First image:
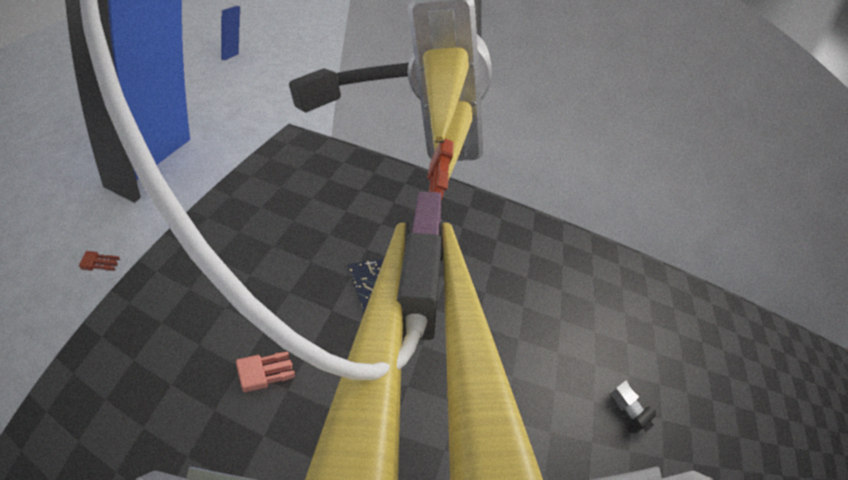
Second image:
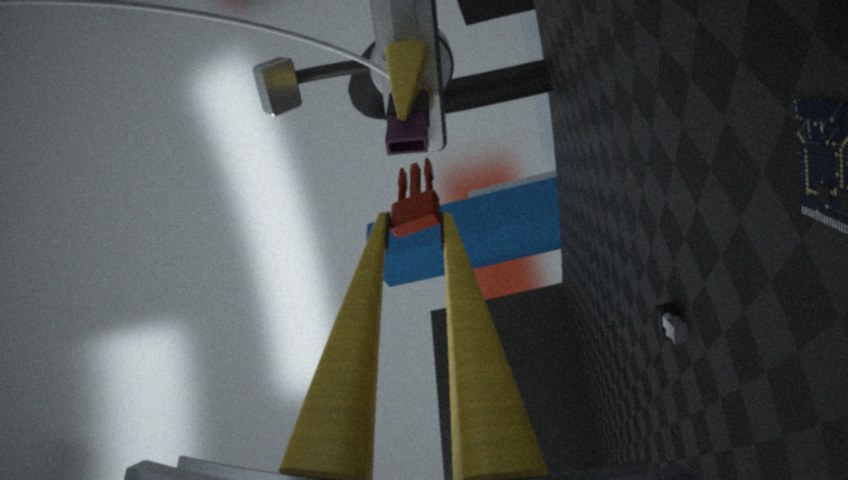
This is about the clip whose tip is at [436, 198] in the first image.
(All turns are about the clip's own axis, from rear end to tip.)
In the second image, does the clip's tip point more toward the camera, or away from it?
away

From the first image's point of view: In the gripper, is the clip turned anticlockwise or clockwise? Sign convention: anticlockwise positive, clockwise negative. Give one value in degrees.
-27

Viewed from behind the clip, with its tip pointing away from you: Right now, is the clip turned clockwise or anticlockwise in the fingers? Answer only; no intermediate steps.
anticlockwise
